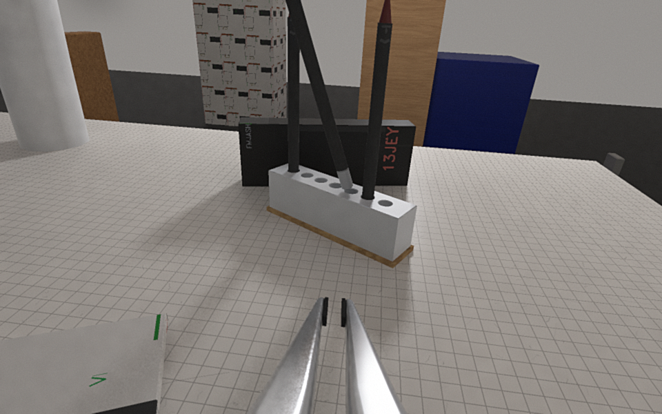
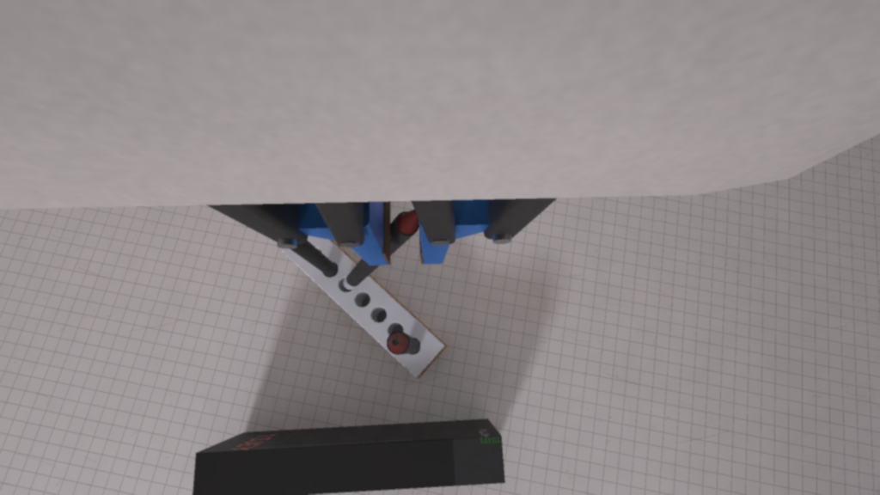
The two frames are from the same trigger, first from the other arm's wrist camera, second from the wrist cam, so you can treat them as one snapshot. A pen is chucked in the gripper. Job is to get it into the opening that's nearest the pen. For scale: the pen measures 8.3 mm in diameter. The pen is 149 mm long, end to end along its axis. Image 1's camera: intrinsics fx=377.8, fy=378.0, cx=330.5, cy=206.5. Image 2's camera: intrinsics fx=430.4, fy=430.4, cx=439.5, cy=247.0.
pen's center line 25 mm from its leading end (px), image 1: (338, 155)
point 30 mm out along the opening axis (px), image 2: (335, 276)
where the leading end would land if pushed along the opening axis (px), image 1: (347, 191)
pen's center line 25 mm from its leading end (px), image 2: (356, 276)

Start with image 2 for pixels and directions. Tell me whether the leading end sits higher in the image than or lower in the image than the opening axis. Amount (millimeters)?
0.3 mm higher
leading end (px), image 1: (347, 187)

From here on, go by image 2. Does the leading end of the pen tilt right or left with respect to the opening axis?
left

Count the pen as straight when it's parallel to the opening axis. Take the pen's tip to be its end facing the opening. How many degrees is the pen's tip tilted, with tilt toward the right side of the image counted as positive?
-18.6°
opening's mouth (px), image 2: (346, 284)
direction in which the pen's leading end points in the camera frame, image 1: [0.27, 0.85, 0.46]

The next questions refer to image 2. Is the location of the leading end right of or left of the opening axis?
right

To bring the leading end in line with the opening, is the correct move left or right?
left
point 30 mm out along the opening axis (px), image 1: (354, 150)
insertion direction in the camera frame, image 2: [-0.01, 0.23, 0.97]
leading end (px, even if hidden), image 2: (350, 283)
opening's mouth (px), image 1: (351, 191)
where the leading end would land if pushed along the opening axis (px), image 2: (350, 283)
